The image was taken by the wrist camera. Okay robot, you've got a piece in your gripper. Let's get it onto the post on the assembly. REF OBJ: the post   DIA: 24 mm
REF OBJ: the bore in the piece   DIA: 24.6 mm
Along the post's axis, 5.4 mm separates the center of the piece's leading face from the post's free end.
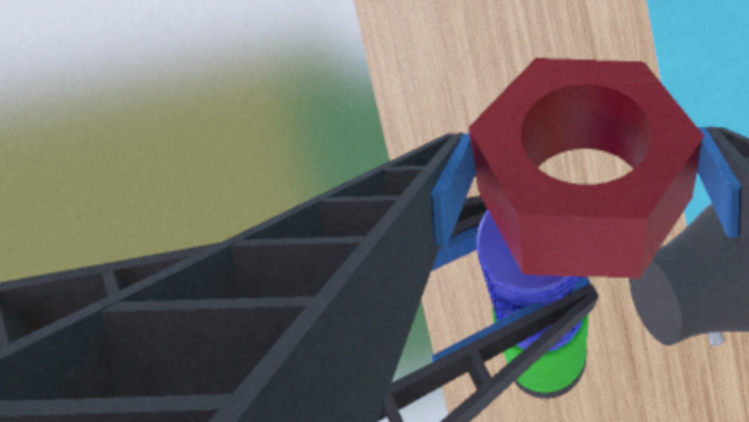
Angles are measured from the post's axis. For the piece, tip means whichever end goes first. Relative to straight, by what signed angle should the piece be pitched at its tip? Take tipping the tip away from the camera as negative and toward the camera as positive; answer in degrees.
-12°
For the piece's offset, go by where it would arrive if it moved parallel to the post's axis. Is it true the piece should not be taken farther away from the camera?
Yes
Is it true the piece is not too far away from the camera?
No
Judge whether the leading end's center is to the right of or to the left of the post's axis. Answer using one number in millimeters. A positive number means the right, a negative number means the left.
11
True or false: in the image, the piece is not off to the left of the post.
True
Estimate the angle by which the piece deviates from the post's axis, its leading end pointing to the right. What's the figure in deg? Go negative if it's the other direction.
0
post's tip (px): [532, 237]
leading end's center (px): [585, 195]
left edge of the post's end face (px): [479, 239]
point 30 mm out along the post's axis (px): [524, 176]
